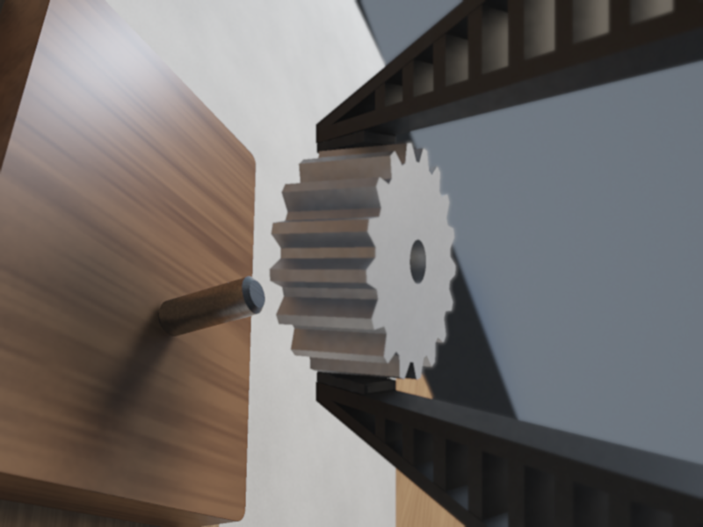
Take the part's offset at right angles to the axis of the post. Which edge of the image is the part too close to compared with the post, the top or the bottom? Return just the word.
top
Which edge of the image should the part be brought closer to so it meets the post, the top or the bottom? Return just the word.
bottom
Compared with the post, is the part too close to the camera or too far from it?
Too far
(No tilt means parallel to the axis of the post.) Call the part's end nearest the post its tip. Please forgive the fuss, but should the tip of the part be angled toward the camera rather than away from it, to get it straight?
Yes
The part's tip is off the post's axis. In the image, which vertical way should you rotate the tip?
Down
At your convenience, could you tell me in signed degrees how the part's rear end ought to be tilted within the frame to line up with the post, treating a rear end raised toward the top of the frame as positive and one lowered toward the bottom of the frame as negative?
+14°
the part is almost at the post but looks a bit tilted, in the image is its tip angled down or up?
its tip is angled up.
